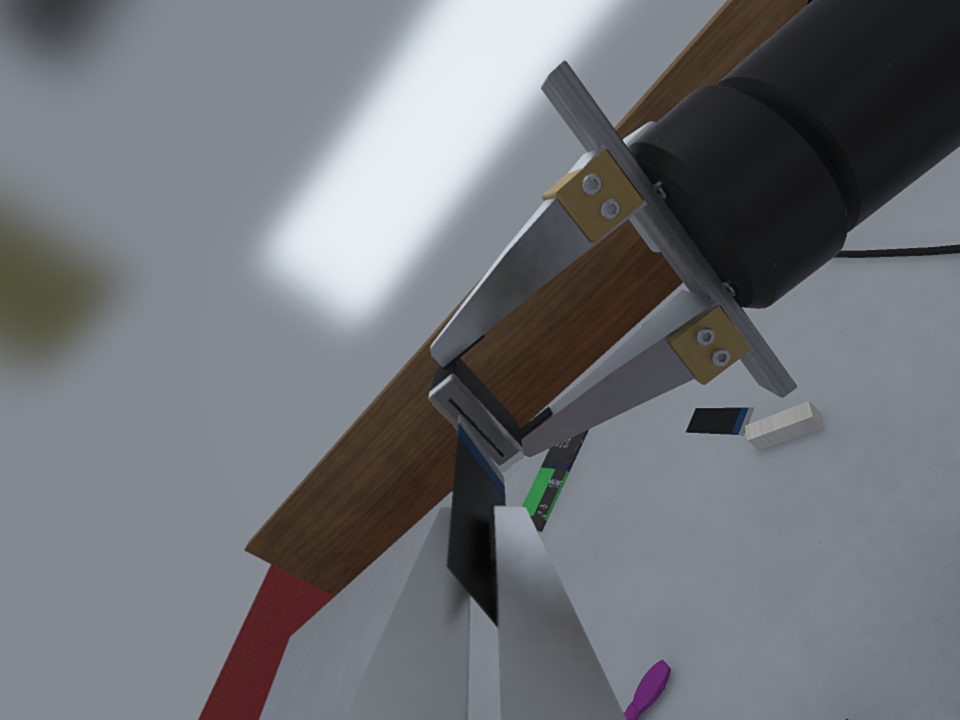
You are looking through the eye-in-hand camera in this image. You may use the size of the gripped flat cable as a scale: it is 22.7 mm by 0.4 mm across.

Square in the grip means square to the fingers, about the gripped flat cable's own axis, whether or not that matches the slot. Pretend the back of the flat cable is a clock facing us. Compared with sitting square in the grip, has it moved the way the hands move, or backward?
It has moved backward, 31°.
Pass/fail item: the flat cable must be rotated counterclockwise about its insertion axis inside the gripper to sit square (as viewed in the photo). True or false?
False
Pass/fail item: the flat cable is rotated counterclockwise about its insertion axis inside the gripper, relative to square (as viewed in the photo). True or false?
True
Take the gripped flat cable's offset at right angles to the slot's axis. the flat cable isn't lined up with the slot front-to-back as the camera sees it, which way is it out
back, away from the camera
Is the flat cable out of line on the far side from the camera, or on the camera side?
On the far side from the camera, 1.6 mm.
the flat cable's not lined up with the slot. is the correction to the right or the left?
to the left
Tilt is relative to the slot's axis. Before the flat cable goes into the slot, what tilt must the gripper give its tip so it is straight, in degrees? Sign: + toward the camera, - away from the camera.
-5°
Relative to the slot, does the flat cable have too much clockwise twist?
Yes.
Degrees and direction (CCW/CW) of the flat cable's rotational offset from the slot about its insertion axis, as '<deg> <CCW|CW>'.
9 CW
